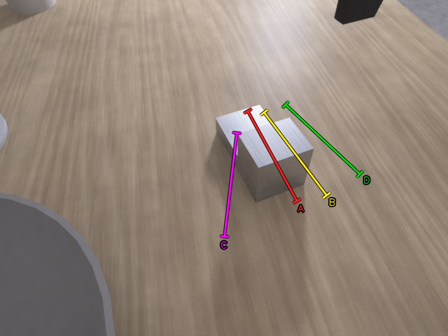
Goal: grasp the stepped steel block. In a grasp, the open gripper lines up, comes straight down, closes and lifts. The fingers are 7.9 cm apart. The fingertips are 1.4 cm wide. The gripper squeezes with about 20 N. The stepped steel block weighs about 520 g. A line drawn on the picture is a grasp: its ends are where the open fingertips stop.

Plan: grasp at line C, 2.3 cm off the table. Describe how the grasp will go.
It slips out as the fingers close.
